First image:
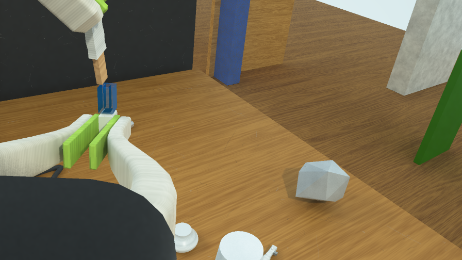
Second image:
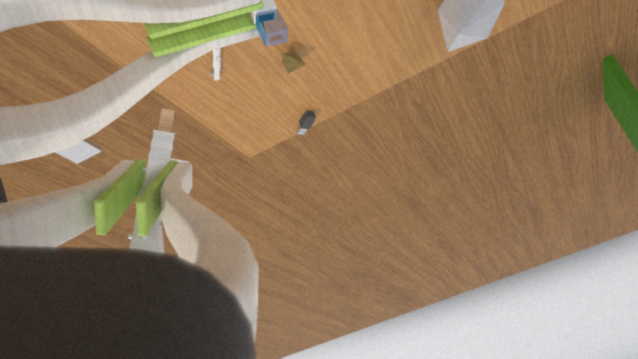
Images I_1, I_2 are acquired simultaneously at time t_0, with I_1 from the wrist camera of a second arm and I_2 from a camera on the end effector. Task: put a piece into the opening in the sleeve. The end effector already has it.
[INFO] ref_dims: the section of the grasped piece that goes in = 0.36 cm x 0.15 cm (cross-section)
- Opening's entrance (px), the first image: (107, 85)
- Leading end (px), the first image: (102, 80)
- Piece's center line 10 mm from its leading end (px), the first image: (96, 47)
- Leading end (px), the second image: (168, 110)
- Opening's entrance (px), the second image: (276, 37)
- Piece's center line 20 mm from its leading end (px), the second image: (157, 167)
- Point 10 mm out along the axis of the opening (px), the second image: (288, 60)
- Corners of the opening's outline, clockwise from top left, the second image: (270, 36), (283, 34), (282, 38), (270, 41)
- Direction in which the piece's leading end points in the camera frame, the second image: [-0.02, -0.83, 0.55]
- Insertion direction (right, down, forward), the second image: [-0.38, -0.80, 0.47]
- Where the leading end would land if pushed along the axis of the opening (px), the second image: (158, 81)
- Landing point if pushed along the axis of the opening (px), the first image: (103, 123)

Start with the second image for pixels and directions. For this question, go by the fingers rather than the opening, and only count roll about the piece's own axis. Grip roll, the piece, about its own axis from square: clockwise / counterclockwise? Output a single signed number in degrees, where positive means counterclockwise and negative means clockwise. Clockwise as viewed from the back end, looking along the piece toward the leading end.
-12

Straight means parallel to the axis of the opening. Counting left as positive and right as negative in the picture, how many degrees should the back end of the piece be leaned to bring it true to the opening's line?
-21°

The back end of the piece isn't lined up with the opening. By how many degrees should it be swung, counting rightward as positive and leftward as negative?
+21°

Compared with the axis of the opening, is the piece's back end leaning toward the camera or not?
Yes

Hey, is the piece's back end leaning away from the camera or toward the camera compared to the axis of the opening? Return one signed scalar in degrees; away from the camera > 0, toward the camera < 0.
-6

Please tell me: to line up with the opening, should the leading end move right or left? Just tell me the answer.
Right

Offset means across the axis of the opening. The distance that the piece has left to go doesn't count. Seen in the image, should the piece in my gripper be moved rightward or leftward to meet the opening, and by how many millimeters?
Rightward, 38.2 mm

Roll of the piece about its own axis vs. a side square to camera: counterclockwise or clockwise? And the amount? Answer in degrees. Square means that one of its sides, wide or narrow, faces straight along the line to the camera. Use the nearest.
Unclear from this view: probably between 11° clockwise and 17° counterclockwise. I'd look again from closer, or from another side.

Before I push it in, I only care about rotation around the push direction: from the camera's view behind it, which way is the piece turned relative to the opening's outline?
Clockwise
